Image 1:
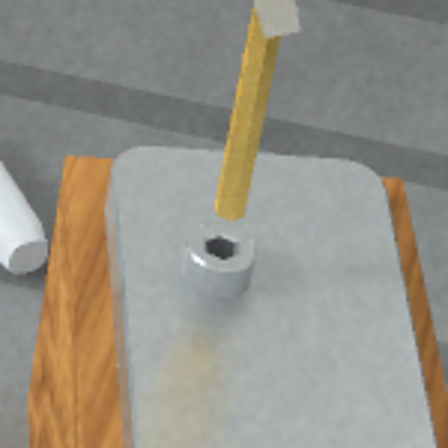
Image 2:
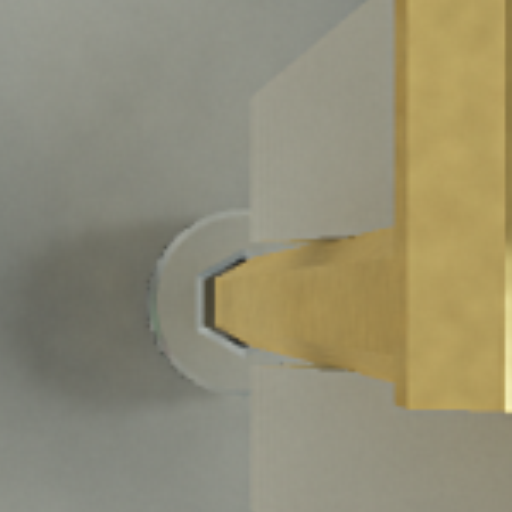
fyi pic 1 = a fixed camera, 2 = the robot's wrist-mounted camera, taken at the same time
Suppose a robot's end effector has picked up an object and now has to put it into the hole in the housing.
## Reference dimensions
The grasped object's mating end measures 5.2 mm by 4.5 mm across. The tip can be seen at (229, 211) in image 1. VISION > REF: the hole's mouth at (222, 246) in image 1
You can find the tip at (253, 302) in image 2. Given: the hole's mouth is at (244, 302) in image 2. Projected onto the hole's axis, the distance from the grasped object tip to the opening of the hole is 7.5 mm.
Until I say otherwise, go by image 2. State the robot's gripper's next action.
It's lined up and straight, so guide it straight in.
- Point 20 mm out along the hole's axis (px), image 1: (241, 152)
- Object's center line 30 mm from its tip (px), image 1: (258, 66)
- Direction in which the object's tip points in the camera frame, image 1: [-0.06, 0.81, 0.58]
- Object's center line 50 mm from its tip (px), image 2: (350, 303)
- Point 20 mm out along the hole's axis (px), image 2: (270, 302)
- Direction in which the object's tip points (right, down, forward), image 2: [-0.11, 0.00, 0.99]
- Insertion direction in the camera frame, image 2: [-0.10, 0.00, 0.99]
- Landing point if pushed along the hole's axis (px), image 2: (244, 302)
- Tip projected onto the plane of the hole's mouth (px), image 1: (222, 246)
